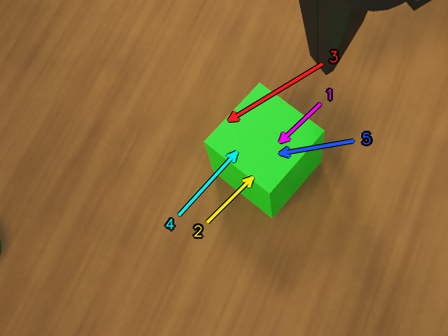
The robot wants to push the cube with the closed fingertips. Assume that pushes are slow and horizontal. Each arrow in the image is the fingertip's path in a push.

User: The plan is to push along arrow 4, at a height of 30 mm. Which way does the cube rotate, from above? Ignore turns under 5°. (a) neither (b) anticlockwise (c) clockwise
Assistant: c
